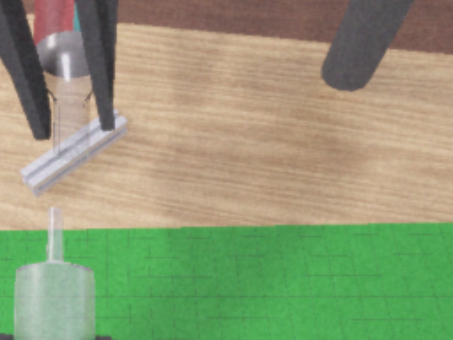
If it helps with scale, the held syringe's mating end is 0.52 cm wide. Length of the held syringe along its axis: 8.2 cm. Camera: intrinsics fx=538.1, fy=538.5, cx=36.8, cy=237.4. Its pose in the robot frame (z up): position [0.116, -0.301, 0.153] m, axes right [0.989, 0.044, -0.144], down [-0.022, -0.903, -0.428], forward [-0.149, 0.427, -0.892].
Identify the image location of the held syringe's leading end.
[55, 209]
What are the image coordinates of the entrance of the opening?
[71, 153]
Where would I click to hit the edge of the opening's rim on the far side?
[71, 159]
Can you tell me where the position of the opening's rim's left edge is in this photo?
[58, 153]
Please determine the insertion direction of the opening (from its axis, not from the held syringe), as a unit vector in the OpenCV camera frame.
[0.02, -0.96, 0.29]
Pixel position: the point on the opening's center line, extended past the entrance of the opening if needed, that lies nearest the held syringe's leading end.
[71, 208]
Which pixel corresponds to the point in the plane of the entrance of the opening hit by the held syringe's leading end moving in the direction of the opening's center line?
[56, 155]
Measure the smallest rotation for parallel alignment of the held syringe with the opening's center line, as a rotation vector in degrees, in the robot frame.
[0, 0, 0]
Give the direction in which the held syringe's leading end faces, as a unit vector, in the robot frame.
[0.00, 0.99, 0.15]
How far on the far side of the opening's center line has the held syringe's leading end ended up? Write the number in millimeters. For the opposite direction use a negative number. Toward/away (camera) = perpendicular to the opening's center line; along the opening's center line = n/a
1.2
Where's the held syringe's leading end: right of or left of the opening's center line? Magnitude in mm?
left, 4.8 mm
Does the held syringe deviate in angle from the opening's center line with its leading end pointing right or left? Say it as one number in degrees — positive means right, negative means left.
0
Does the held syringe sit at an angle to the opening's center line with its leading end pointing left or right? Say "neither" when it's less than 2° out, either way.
neither
